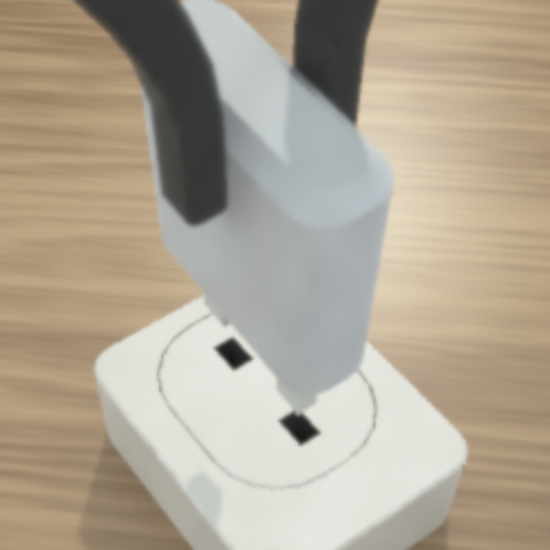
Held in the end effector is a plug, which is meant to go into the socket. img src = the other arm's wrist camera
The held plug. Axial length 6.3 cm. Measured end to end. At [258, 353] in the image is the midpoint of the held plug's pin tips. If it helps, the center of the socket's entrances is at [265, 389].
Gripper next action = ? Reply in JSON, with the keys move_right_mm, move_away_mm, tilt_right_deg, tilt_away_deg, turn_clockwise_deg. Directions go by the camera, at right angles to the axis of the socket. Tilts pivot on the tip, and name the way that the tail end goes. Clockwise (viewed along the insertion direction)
{"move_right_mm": 1.3, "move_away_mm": 6.8, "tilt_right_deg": 0, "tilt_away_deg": 5, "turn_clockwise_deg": -1}
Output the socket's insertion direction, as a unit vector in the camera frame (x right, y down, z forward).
[0.03, 0.55, 0.83]
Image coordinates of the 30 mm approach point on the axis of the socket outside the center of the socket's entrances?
[266, 290]
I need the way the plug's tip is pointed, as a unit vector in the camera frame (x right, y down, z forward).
[0.03, 0.47, 0.88]
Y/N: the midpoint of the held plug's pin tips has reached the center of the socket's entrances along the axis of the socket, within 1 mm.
No
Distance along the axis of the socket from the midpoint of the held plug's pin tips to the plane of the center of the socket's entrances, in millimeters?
20.8 mm
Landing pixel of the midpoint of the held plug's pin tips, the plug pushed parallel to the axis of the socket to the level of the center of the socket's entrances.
[258, 417]
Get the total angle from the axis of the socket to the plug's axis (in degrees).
5
